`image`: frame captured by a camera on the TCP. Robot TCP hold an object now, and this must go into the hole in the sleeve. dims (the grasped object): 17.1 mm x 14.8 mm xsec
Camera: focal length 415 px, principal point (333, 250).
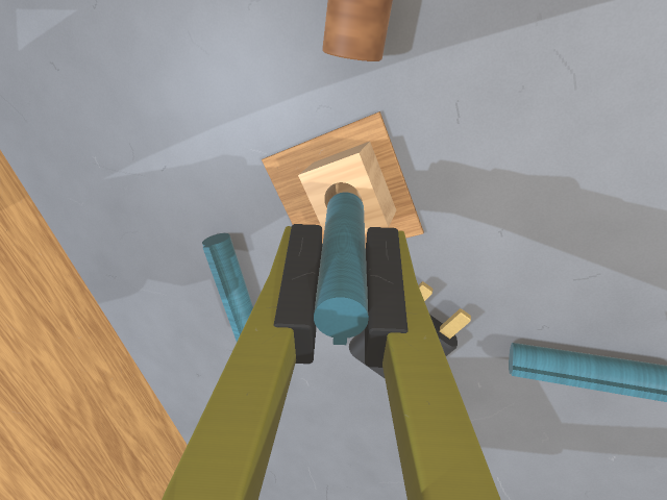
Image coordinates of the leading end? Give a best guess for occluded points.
(345, 209)
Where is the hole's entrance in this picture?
(343, 201)
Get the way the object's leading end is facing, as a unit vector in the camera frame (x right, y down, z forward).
[0.04, -0.54, 0.84]
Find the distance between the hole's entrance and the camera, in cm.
17.1 cm
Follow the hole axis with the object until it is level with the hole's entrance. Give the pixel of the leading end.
(348, 205)
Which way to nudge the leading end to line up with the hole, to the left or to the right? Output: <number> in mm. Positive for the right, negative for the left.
-2.3
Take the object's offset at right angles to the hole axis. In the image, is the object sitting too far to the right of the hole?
Yes
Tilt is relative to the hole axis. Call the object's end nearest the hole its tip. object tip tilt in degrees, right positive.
-15.1
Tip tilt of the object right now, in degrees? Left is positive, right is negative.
+15.1°
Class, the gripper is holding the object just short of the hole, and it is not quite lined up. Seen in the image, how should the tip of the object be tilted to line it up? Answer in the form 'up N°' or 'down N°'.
down 3.6°
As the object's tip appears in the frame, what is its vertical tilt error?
Tip tilted up
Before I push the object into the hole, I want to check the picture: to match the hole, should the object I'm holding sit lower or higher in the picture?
higher
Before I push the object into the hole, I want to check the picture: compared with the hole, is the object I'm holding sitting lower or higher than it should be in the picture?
lower
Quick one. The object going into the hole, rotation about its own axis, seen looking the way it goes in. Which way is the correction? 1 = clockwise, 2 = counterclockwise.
2
